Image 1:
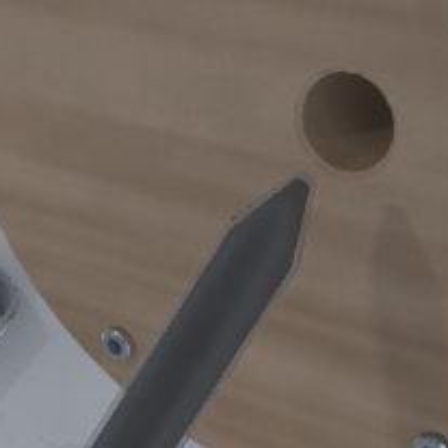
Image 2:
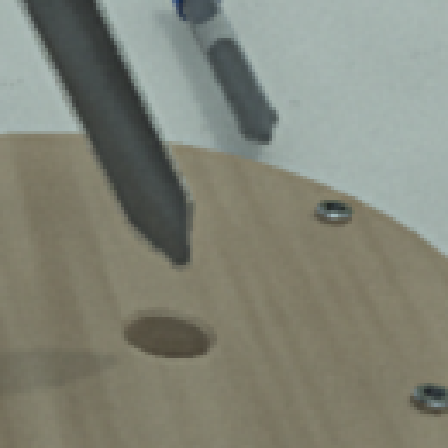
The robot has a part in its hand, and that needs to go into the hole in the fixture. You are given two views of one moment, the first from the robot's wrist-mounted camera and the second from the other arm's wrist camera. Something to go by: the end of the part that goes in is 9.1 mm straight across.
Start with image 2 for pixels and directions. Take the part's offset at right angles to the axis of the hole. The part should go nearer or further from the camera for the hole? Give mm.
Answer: Further, 1.7 mm.
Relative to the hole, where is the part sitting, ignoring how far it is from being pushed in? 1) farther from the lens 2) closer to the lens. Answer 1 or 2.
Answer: 2
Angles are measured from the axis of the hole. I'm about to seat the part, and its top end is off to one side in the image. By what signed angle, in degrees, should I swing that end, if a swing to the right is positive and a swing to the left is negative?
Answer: 32°
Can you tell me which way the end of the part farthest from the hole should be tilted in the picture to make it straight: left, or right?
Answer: Right
